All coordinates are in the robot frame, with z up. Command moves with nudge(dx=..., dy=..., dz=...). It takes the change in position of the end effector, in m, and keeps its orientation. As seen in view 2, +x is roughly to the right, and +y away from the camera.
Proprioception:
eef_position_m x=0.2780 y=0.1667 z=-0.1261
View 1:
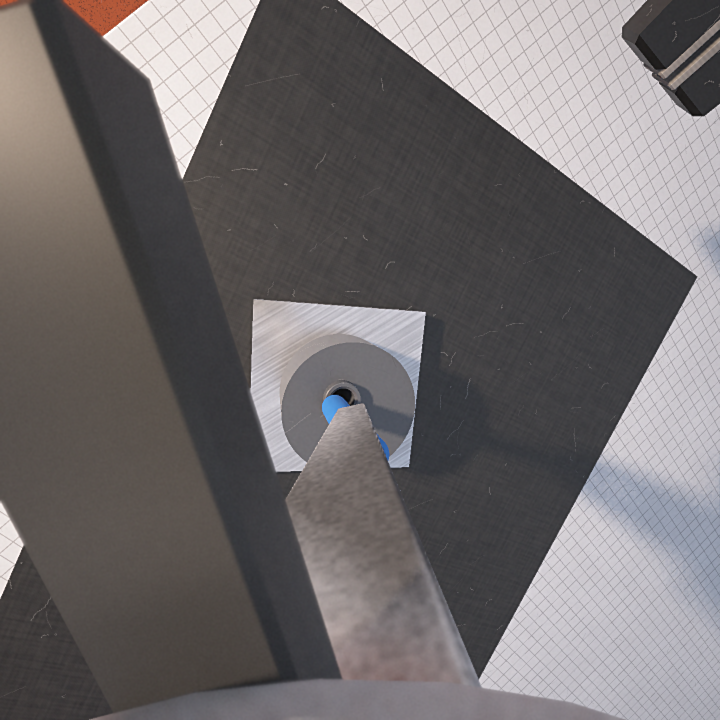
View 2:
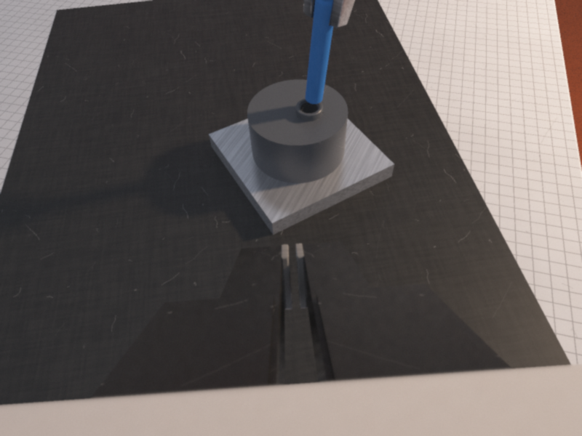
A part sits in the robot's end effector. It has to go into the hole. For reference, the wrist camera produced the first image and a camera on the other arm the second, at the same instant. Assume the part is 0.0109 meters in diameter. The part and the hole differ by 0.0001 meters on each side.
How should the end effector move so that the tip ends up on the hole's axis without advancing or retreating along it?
nudge(dx=-0.0028, dy=-0.0041, dz=0.0000)
